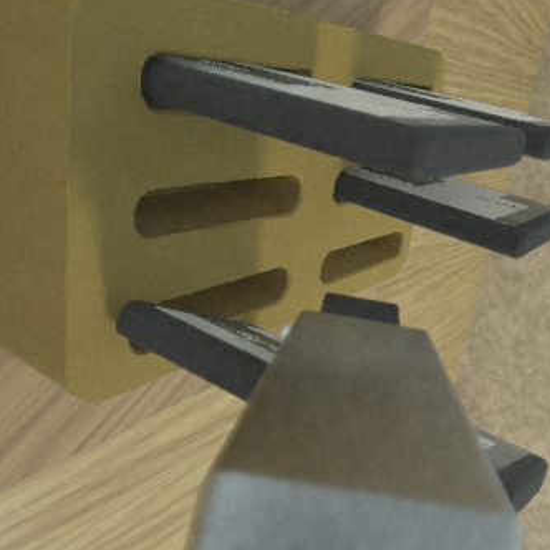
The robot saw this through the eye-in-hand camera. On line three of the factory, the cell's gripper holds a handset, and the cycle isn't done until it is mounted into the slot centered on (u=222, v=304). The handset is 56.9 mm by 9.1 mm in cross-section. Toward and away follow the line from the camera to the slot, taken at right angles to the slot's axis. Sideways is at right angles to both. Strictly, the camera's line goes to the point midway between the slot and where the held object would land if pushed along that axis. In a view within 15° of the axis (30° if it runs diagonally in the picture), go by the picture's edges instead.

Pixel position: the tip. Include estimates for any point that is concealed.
(195, 328)
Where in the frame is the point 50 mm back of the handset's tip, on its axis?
(345, 402)
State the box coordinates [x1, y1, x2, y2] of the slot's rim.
[130, 264, 291, 357]
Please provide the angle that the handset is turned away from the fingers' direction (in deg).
61°
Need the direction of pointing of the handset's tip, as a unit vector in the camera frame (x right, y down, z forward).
[-0.86, -0.31, 0.40]
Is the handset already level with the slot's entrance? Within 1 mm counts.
Yes
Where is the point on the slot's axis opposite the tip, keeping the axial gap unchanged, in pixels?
(224, 305)
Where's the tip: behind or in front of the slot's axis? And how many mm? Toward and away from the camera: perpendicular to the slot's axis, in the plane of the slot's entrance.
In front, 6.1 mm
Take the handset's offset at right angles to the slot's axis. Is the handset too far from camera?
No
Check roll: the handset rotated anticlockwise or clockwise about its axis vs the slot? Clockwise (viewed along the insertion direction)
Clockwise
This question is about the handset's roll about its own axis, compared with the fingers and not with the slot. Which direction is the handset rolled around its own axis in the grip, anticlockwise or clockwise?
Clockwise
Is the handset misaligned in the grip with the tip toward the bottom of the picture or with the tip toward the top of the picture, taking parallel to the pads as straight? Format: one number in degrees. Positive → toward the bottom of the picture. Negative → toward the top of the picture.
0
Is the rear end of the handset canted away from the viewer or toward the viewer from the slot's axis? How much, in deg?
Away, 1°
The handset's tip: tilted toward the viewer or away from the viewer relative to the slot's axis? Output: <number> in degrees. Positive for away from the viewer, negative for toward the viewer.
-1
